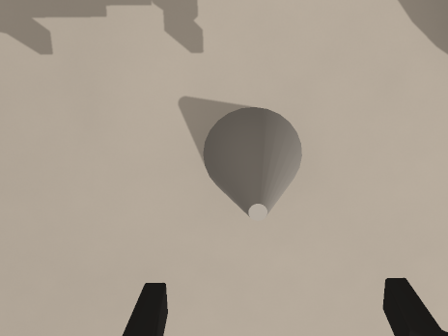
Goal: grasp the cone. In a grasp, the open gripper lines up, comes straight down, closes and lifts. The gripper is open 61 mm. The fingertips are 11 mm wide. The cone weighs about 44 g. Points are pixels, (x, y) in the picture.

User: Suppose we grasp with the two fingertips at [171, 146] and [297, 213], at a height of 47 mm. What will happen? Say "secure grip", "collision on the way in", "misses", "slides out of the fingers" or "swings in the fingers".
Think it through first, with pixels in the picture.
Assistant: Way in: clear.
The fingers overlap it by 16 mm from their tips.
Width at the pads: 17 mm
Once gripped, the pads press on it about 20° from head-on.
Weight: about 44 g
Center of mass: [253, 168], 1 mm horizontally from the middle of where it's gripped
The pads can hold that.
Answer: secure grip
